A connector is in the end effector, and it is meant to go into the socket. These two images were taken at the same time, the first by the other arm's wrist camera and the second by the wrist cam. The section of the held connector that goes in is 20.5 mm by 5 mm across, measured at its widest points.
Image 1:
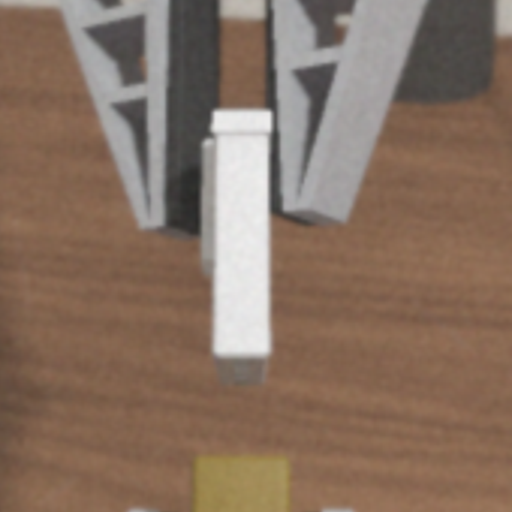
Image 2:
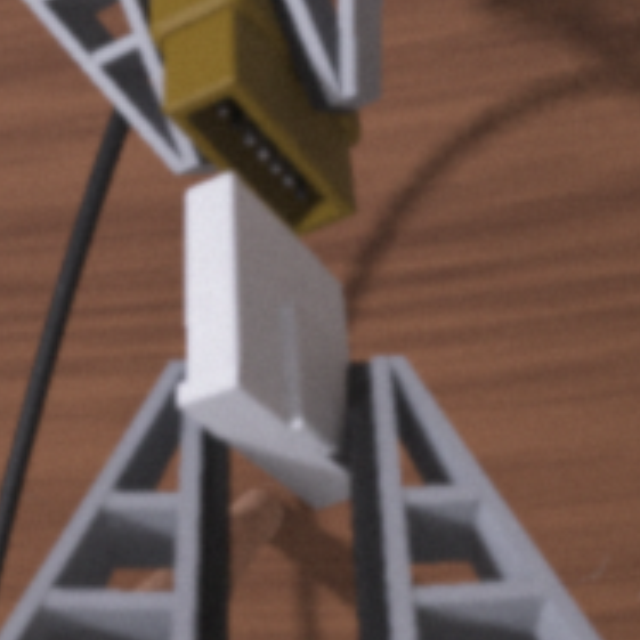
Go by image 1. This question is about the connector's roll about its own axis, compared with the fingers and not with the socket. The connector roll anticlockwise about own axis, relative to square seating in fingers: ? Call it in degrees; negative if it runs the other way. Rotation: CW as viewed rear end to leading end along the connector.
30
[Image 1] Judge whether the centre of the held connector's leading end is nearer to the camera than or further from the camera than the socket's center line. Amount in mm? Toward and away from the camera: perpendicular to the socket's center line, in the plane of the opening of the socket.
0.0 mm
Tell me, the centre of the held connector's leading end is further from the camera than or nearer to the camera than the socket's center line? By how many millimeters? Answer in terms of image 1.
0.0 mm
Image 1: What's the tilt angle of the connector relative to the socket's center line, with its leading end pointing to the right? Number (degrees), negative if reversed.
0
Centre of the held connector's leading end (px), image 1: [241, 372]
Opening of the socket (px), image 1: [240, 465]
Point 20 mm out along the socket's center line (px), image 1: [240, 267]
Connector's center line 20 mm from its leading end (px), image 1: [241, 180]
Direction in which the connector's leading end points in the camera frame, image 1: [0.00, 0.93, -0.38]
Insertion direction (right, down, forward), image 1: [0.00, 0.93, -0.38]
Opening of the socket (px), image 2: [264, 166]
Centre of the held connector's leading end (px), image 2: [267, 239]
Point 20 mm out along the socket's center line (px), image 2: [273, 330]
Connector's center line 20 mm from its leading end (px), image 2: [277, 418]
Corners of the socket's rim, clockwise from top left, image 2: [182, 116], [230, 93], [339, 213], [294, 231]
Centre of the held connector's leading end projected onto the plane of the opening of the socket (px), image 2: [263, 167]
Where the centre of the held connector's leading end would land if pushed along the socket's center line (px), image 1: [241, 465]
